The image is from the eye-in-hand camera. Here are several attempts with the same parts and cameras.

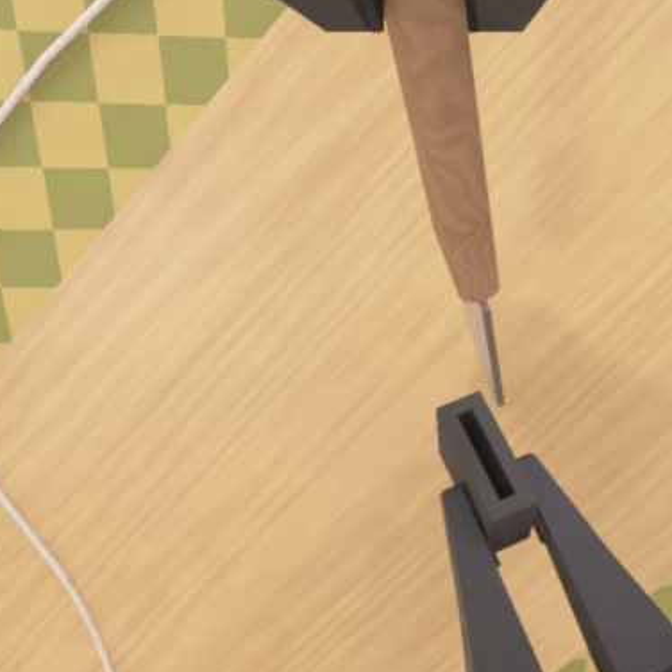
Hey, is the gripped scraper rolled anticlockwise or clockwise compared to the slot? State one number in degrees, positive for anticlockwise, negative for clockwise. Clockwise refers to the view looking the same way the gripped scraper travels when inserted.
-7
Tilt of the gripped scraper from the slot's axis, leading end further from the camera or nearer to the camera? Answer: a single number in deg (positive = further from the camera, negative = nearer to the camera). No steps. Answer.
+1
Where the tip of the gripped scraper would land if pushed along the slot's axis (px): (485, 424)
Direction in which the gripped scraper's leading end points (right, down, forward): [0.12, 0.50, 0.86]

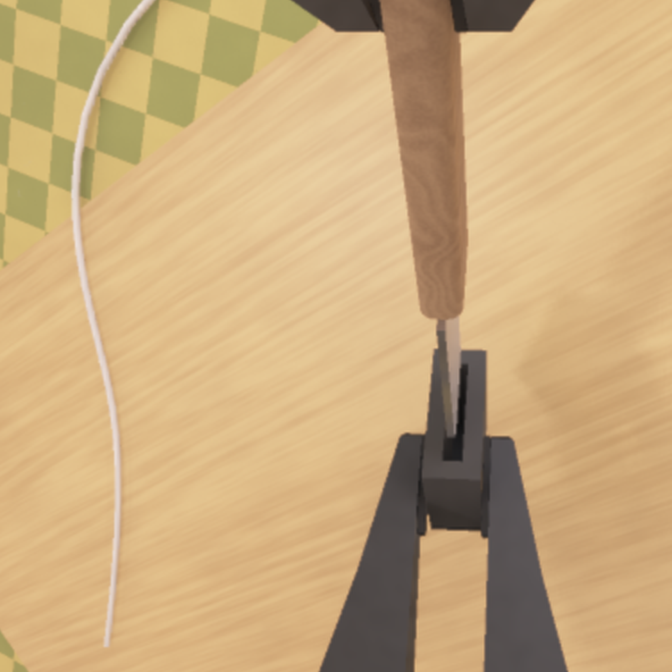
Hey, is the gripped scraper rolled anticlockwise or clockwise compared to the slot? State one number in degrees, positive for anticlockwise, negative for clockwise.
0
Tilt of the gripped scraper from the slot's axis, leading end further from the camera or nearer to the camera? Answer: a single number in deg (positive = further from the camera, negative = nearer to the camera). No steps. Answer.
0
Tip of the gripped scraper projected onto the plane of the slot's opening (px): (455, 410)
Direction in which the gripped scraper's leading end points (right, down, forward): [0.04, 0.57, 0.82]

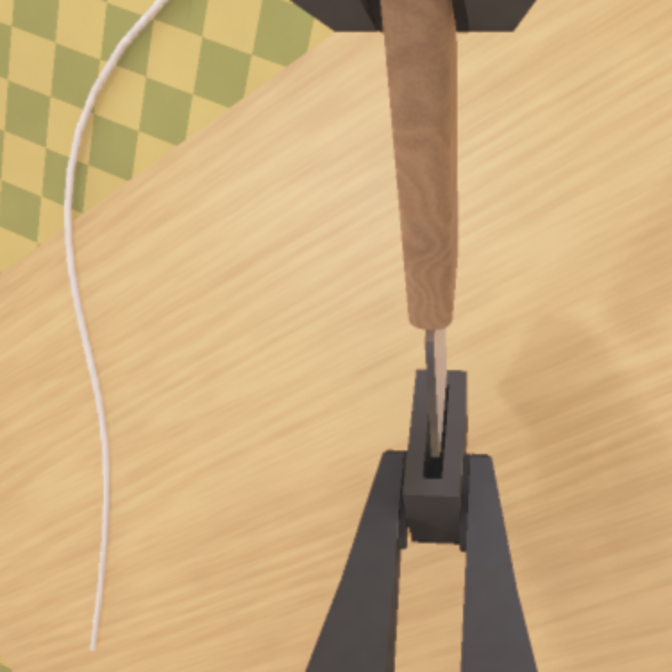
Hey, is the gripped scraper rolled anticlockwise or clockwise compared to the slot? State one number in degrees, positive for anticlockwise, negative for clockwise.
0
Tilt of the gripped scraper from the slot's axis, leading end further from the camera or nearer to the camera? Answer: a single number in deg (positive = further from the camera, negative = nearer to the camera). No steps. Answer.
-3
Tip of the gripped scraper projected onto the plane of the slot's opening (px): (442, 448)
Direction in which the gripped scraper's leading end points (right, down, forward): [0.00, 0.61, 0.79]

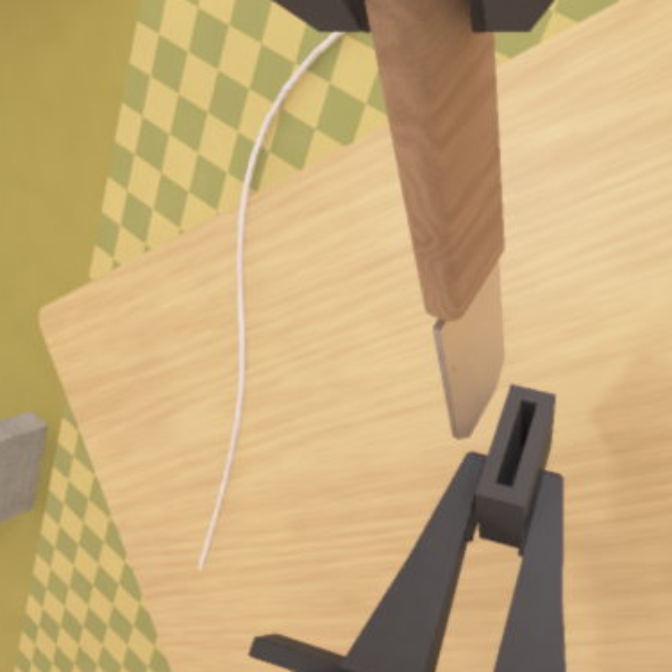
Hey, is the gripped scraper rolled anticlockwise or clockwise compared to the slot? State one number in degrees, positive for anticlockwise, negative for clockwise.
-9
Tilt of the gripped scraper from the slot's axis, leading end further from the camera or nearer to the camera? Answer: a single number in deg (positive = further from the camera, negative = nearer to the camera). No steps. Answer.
-1
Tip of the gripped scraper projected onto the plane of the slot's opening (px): (485, 469)
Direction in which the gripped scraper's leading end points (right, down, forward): [0.08, 0.58, 0.81]

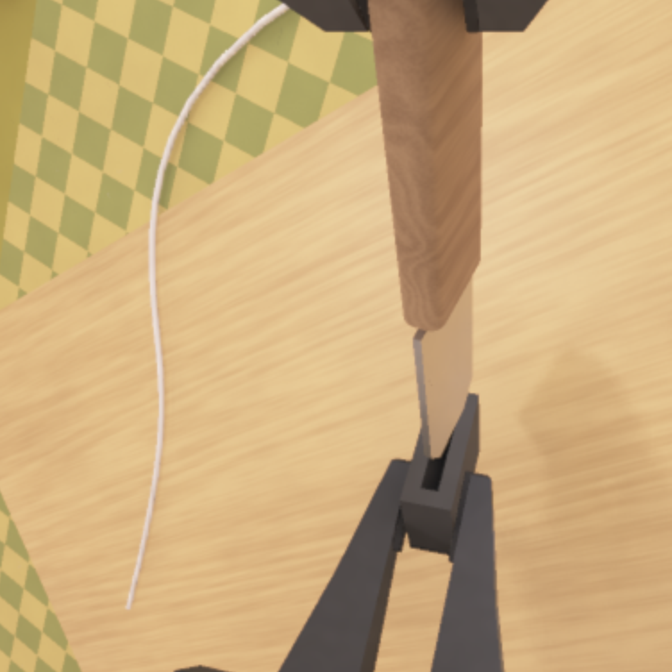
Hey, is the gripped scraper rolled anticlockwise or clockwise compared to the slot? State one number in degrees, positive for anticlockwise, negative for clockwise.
-10
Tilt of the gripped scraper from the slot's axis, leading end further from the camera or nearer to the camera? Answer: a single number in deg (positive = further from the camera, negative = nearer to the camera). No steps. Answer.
-2
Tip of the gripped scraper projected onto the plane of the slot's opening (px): (454, 480)
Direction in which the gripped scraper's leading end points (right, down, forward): [0.02, 0.62, 0.78]

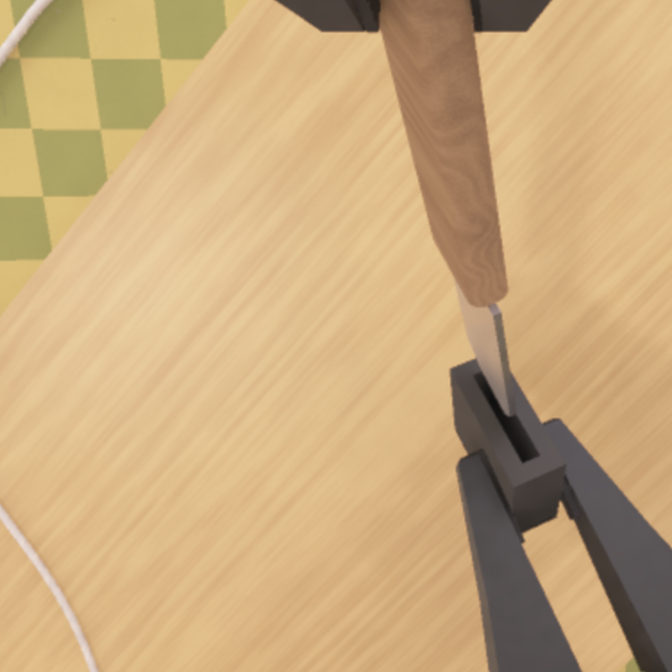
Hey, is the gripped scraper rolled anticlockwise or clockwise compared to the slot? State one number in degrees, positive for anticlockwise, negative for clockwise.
-1
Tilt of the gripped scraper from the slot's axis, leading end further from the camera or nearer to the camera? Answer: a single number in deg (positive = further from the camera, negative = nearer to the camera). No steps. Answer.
+3
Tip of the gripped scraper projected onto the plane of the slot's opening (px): (494, 395)
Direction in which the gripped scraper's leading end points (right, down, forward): [0.13, 0.53, 0.84]

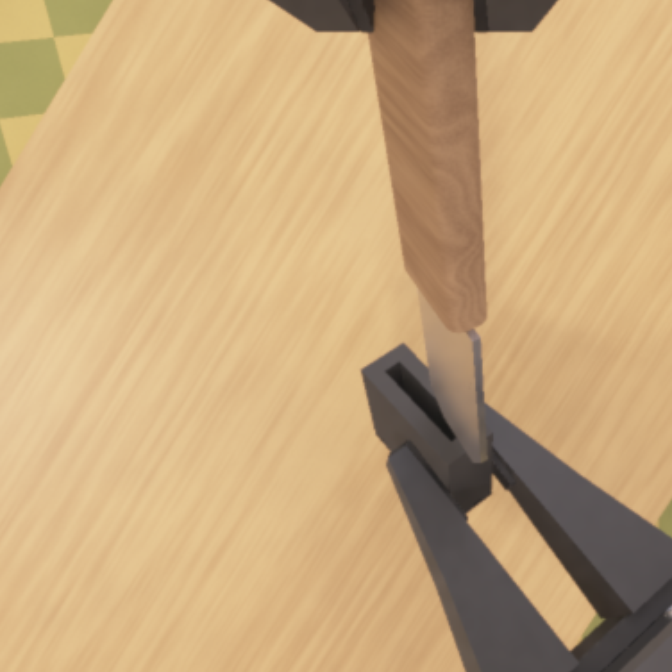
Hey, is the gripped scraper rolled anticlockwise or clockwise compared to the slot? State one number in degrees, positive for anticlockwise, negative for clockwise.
-11
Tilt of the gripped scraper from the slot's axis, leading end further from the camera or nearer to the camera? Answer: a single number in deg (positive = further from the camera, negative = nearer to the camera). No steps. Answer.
-2
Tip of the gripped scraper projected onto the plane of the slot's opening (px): (460, 445)
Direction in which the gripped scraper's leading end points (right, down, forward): [0.06, 0.64, 0.77]

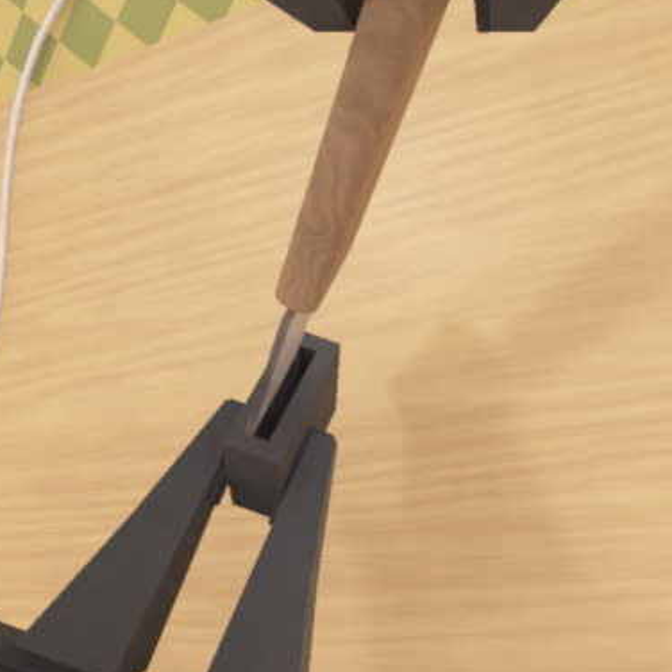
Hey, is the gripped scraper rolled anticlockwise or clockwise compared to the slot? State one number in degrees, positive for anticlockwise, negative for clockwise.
+1
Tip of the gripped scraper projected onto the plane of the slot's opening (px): (265, 411)
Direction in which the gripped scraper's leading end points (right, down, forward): [-0.37, 0.57, 0.73]
